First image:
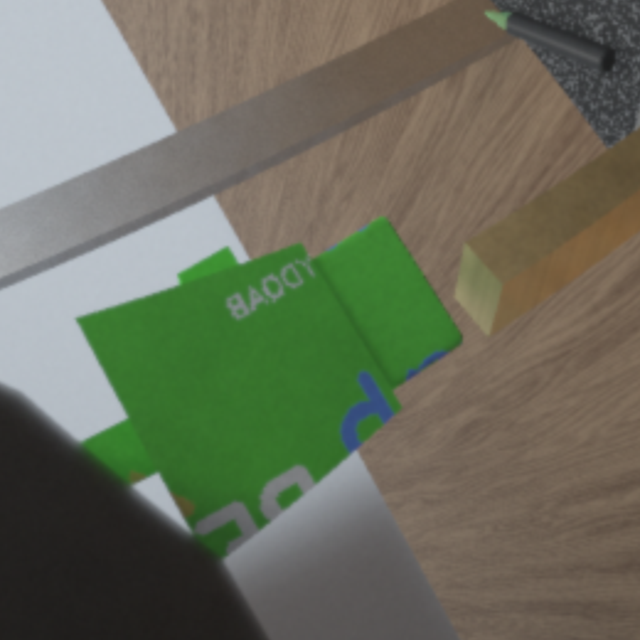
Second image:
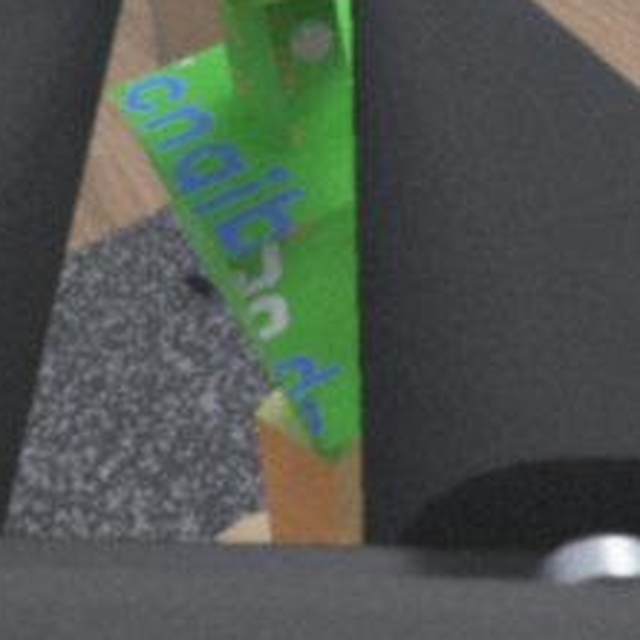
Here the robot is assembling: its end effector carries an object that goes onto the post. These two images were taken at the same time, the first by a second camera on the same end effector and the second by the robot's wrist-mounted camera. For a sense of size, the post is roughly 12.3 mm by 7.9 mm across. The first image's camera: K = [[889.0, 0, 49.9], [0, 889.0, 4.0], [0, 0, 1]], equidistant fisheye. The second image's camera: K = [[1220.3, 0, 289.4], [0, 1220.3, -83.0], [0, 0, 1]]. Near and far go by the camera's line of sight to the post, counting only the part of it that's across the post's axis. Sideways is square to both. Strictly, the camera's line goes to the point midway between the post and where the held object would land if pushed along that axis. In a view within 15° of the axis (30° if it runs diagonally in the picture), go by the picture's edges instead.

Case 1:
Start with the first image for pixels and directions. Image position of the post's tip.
(477, 291)

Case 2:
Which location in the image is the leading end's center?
(405, 292)

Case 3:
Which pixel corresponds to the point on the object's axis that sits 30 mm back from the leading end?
(195, 419)

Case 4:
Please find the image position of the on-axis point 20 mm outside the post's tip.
(345, 369)

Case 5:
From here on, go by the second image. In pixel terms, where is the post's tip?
(313, 415)

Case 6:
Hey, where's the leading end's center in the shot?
(343, 352)

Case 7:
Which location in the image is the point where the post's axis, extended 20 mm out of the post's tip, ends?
(302, 301)

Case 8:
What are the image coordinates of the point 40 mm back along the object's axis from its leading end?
(287, 76)

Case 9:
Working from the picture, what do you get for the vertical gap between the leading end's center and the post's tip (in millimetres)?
8.6 mm

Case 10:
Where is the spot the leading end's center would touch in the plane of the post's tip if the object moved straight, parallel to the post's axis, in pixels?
(347, 400)

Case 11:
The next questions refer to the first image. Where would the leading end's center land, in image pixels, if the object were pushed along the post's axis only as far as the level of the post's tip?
(459, 260)

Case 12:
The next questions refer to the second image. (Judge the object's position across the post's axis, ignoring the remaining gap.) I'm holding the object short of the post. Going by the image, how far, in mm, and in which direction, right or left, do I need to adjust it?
4.3 mm, left

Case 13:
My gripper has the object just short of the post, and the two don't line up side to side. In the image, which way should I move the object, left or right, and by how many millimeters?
Left, 4.3 mm

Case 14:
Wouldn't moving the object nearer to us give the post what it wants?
Yes

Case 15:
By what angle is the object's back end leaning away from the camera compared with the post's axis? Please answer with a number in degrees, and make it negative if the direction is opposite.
4

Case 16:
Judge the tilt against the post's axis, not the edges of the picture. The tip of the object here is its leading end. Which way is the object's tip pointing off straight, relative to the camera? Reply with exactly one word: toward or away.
toward

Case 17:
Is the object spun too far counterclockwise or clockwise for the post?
Clockwise

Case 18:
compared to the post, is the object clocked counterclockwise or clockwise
clockwise

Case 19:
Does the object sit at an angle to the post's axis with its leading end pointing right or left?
Right

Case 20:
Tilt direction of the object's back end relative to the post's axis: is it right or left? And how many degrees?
Left, 5 deg
